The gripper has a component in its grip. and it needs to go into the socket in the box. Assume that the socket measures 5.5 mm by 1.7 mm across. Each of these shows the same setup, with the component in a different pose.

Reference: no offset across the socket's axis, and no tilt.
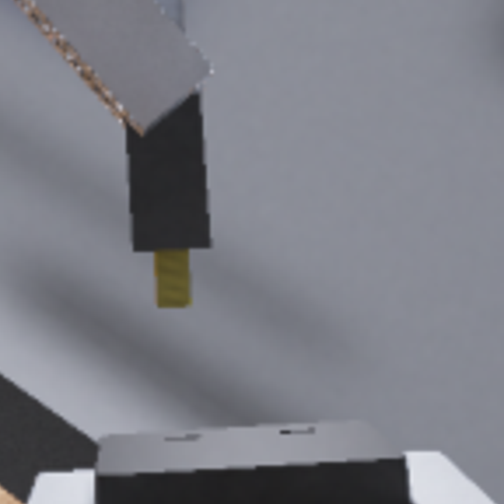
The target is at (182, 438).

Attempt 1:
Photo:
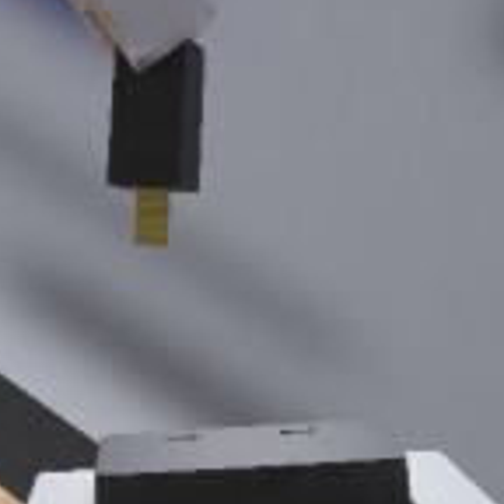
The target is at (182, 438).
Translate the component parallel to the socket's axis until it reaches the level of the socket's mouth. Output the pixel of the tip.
(162, 438)
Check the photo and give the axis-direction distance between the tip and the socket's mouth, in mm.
28.1

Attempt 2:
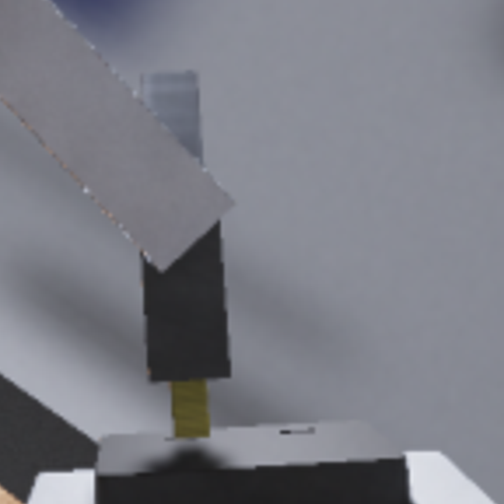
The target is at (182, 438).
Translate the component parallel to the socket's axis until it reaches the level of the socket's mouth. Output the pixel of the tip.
(192, 443)
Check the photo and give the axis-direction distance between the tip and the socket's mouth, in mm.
0.9

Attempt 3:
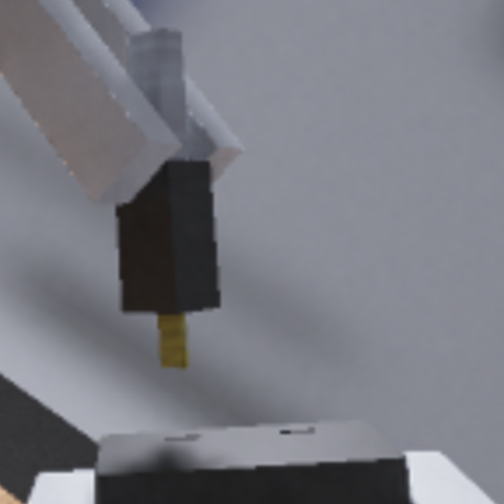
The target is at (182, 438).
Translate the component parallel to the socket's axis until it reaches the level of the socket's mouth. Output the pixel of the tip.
(178, 429)
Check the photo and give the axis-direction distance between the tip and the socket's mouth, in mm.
9.3

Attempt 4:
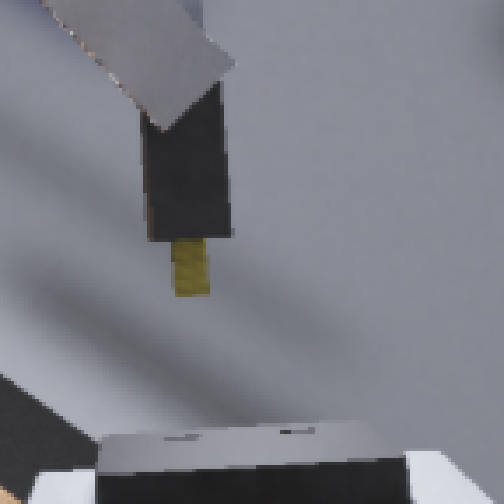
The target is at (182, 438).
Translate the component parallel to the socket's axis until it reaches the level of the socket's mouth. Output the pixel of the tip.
(201, 438)
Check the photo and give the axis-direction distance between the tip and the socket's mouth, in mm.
20.4

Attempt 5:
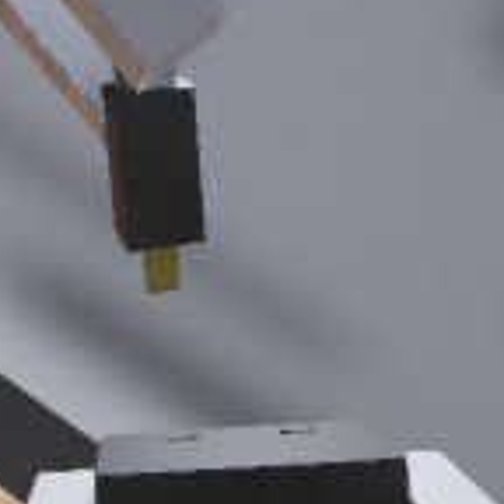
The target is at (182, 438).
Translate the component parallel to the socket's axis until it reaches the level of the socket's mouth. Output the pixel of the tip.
(173, 438)
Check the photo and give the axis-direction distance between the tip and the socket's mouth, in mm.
21.4
